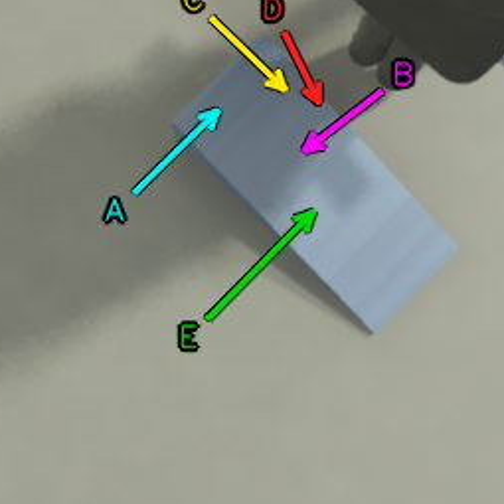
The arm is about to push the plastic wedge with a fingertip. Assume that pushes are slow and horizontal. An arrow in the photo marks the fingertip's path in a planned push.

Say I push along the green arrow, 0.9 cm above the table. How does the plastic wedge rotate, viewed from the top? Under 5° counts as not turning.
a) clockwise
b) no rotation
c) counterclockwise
c
